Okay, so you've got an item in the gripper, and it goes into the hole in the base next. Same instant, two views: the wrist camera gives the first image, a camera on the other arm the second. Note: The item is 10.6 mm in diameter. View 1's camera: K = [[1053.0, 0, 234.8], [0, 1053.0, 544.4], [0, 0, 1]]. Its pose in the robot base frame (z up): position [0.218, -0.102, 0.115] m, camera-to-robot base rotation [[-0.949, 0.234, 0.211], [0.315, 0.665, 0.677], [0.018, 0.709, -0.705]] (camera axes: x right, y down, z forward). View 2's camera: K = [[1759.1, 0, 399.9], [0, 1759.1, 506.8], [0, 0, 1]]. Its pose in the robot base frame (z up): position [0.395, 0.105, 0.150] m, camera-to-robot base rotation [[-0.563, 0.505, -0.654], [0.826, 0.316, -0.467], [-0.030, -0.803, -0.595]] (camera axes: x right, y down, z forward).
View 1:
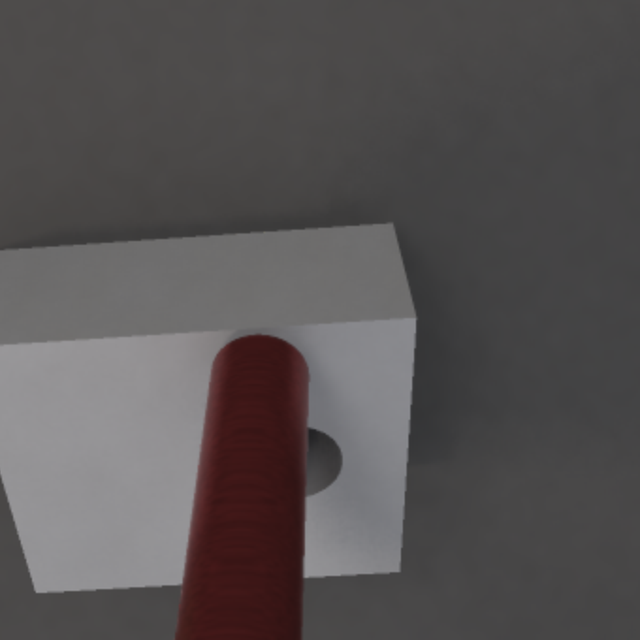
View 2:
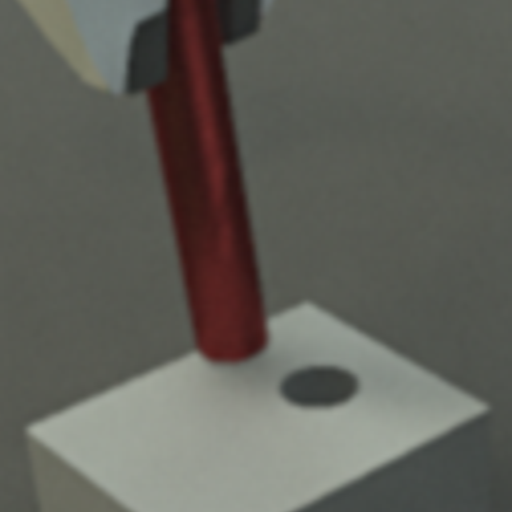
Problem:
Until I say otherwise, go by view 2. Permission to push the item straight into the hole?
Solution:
Not yet. Tilt the item's rear end 3.7° right and 3.0° away from the camera, pivoting on its tip. Shift the item 11 mm right and 10 mm towards the camera. Then push it straight in.
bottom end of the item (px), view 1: [259, 375]
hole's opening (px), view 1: [295, 463]
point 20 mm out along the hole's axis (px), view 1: [306, 588]
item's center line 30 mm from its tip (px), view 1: [243, 583]
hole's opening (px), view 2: [319, 386]
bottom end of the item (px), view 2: [233, 342]
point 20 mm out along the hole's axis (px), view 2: [310, 257]
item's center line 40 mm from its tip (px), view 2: [185, 80]
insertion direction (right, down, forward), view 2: [0.03, 0.80, 0.59]
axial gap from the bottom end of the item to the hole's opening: 2 mm
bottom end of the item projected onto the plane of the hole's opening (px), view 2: [234, 355]
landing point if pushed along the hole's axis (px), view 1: [259, 363]
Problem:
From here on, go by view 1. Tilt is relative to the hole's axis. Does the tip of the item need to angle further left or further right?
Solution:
Further left
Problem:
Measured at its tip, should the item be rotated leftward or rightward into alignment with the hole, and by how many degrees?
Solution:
Leftward, 4.8°
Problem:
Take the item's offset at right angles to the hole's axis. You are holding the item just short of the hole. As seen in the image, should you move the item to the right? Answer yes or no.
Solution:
Yes
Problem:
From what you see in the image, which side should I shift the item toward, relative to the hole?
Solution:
The right
